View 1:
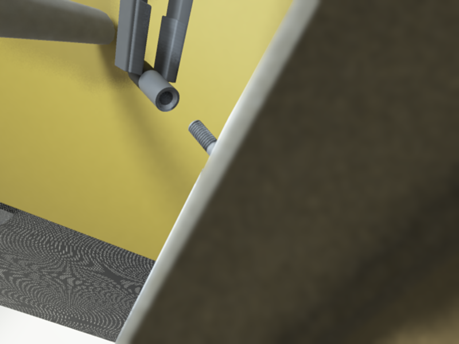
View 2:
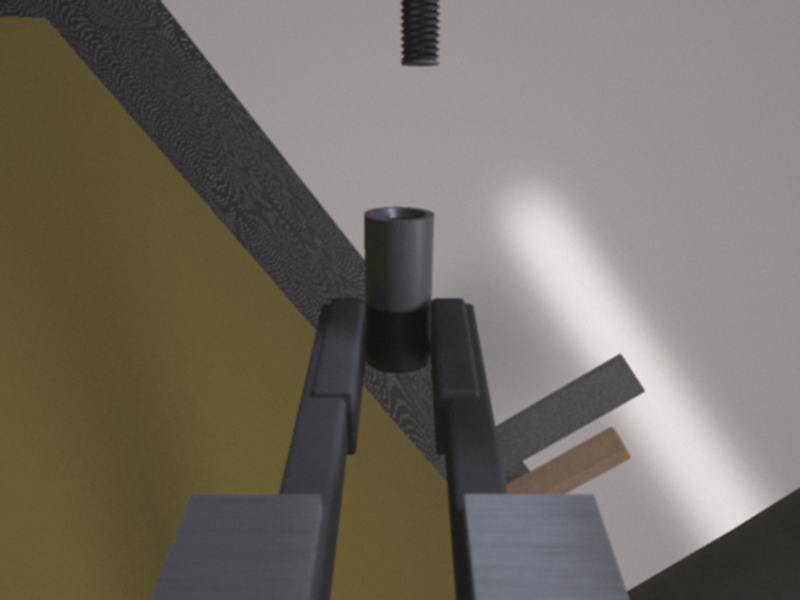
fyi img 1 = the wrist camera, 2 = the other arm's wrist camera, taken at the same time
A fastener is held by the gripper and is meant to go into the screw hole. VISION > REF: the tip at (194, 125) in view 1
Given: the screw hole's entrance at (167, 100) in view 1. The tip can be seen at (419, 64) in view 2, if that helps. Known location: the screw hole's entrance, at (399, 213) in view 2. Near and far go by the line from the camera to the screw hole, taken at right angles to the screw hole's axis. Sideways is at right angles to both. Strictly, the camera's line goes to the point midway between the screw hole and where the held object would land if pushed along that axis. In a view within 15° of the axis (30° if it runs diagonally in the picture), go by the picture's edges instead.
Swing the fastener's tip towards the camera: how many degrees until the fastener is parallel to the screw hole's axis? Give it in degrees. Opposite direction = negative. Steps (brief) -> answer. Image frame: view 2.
If it were straight, the fastener would be seen about 91° from end-on
It's seen about 95° from end-on
Its rear end leans 95 - 91 = 4° farther from the camera, so its tip points closer to the camera
Answer: -4

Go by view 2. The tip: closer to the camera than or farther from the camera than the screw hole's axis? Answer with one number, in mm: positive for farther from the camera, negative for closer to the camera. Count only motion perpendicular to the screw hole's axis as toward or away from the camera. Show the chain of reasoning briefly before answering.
View 2: tip at (419, 64), screw hole at (399, 213)
View 1: tip at (194, 125), screw hole at (167, 100)
Let g be the gap along the axis, d the offset away from view 2's camera, and s the offset to the right in view 2
s ≈ 3.9 mm
In view 2 it looks 29.4 mm out along the axis: 0.98 g + 0.21 d = 29.4
In view 1 it looks 0.4 mm across the axis (right is positive): -0.86 d - 0.51 s = 0.4
Solving: g = 30.6 mm, d = -2.8 mm
Answer: -2.8

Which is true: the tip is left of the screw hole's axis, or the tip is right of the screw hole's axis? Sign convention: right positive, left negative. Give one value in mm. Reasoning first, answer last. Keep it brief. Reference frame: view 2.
Tip at (419, 64), screw hole at (399, 213)
Gap along the axis ≈ 30.7 mm
Pushed straight in, it lands at (417, 216)
Its miss has a component of 18.0 px right
Scale that way ≈ 4.57 px/mm
Offset = 18.0 / 4.57 = 3.9 mm
Answer: 3.9
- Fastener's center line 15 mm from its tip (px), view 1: (211, 146)
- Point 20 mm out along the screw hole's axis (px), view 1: (187, 119)
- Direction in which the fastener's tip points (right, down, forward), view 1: [-0.61, -0.72, 0.34]
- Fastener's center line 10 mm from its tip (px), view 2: (420, 10)
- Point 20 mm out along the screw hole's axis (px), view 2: (399, 119)
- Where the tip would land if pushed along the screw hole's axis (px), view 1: (163, 94)
